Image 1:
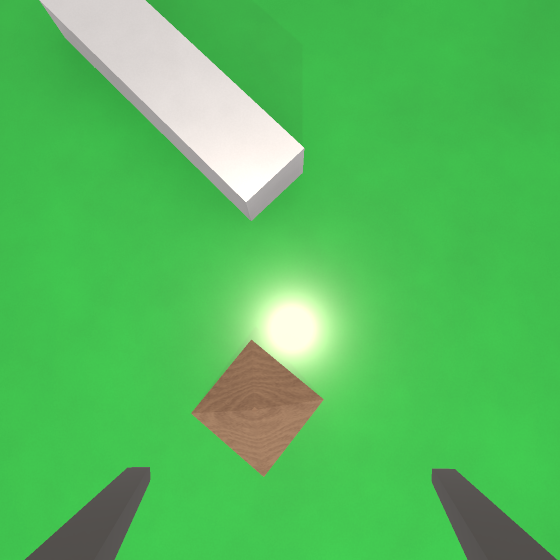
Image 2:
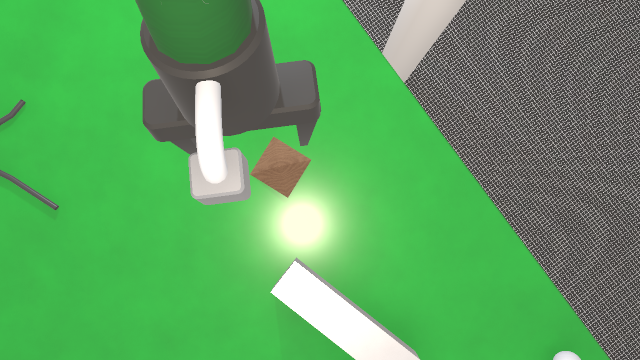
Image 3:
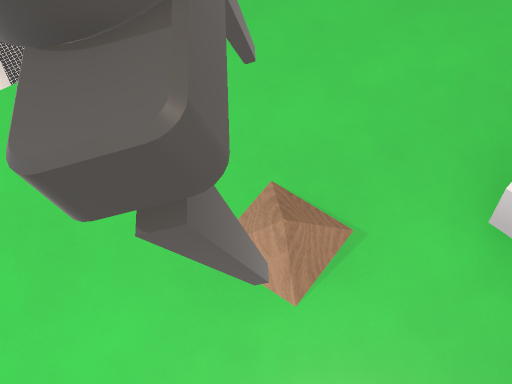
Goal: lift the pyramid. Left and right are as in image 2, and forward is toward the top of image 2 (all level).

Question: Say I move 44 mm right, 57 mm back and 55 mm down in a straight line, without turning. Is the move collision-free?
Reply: Yes
